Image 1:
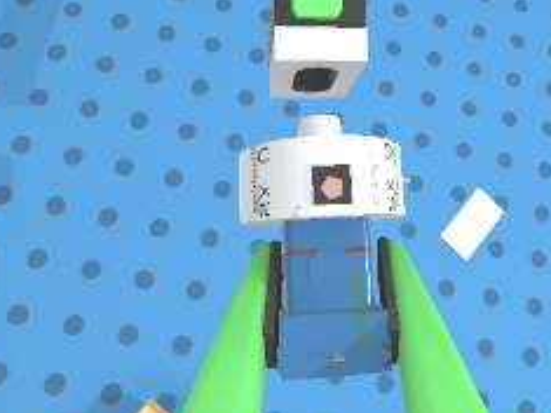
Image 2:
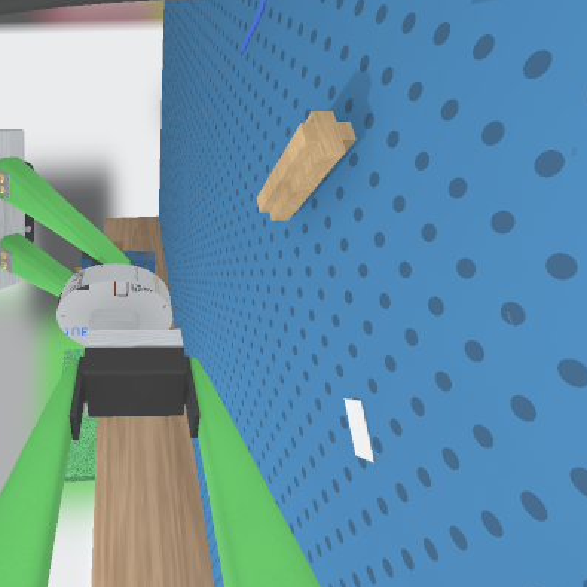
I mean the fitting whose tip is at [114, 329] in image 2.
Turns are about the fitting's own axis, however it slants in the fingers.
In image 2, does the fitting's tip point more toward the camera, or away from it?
Toward
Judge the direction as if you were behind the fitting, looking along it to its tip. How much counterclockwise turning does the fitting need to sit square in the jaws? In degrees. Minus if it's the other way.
+6
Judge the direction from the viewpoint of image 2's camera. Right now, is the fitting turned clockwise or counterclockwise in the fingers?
Counterclockwise
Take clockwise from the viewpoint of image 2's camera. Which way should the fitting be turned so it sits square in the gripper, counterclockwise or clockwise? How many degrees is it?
6° clockwise
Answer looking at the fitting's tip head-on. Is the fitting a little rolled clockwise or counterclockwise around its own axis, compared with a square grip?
Counterclockwise
